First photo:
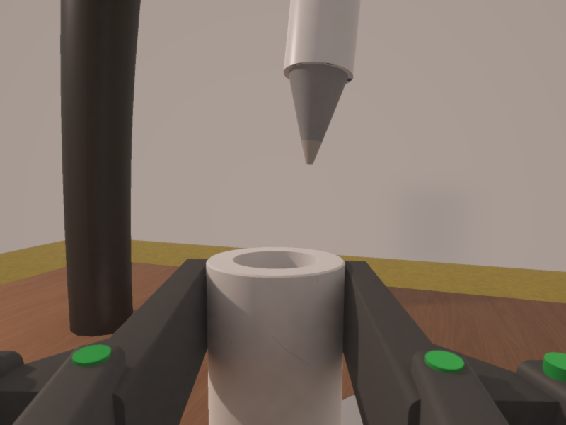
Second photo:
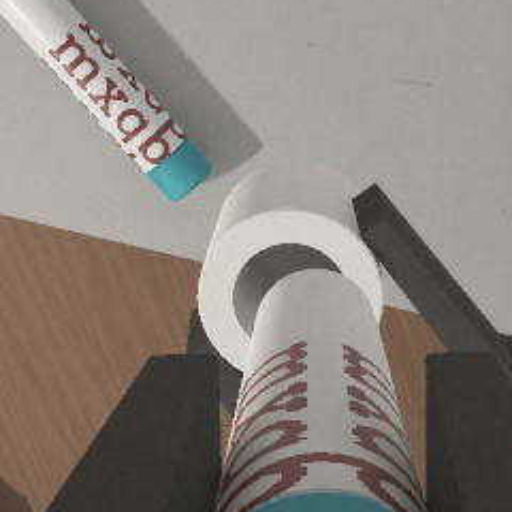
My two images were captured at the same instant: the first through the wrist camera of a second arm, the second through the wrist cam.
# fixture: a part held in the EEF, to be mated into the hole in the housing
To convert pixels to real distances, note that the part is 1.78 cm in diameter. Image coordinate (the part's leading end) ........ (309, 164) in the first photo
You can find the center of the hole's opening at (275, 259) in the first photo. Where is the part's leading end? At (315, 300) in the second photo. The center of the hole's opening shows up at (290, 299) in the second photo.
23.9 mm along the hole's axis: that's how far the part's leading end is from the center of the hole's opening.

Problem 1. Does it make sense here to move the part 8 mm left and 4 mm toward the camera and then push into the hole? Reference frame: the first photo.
No. Tilt the part's back end 5° left and 6° toward the camera, pivoting on its leading end. Then make that move, and guide it straight in.
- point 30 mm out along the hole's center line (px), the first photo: (275, 138)
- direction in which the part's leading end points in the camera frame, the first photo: [-0.10, 1.00, 0.00]
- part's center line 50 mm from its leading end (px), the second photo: (316, 373)
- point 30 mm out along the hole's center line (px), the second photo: (285, 358)
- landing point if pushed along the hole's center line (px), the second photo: (316, 258)
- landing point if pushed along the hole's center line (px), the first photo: (308, 256)
